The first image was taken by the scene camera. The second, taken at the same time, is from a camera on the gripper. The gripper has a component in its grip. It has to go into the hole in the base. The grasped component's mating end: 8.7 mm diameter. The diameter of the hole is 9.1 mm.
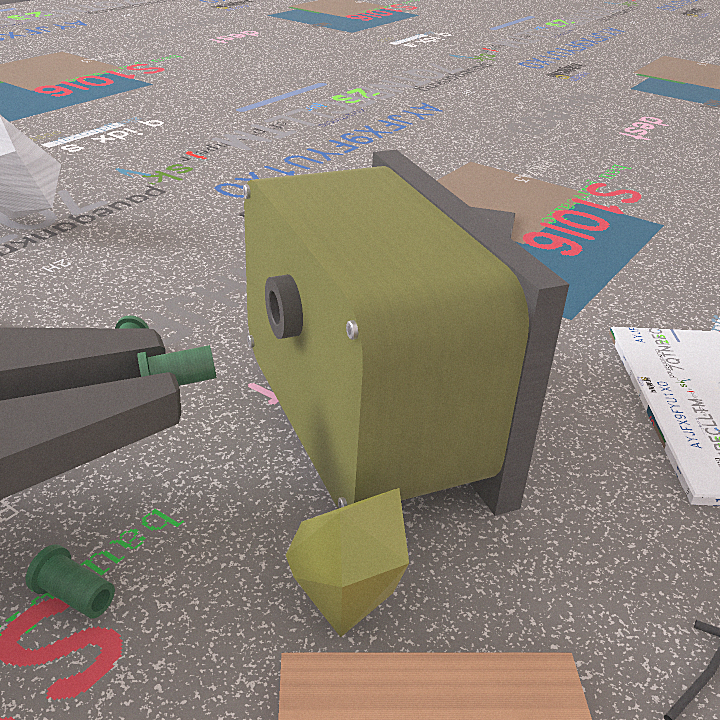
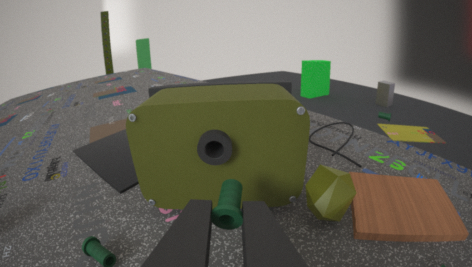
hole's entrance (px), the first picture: [274, 308]
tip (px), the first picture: [213, 361]
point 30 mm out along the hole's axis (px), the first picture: [161, 326]
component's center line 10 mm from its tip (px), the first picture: [174, 369]
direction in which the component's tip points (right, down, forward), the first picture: [0.96, -0.20, 0.19]
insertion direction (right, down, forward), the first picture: [0.92, -0.17, 0.34]
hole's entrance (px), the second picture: [214, 150]
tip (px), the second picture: [232, 186]
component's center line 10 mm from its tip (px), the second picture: [229, 204]
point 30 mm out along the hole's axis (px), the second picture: [209, 186]
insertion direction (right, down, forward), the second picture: [-0.02, -0.38, 0.93]
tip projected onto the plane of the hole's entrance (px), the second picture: [232, 164]
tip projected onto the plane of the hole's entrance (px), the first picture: [283, 348]
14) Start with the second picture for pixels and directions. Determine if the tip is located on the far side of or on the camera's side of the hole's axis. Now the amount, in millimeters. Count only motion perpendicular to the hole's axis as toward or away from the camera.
7.1 mm to the far side
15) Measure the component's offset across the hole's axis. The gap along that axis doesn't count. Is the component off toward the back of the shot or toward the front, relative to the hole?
Toward the back
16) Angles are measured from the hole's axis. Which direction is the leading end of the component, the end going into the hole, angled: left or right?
right
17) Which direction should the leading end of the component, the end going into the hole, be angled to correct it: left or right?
left
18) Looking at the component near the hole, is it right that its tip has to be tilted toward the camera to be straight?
No
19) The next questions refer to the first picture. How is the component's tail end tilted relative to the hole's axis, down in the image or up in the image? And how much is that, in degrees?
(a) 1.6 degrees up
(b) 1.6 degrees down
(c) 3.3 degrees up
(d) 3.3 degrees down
b
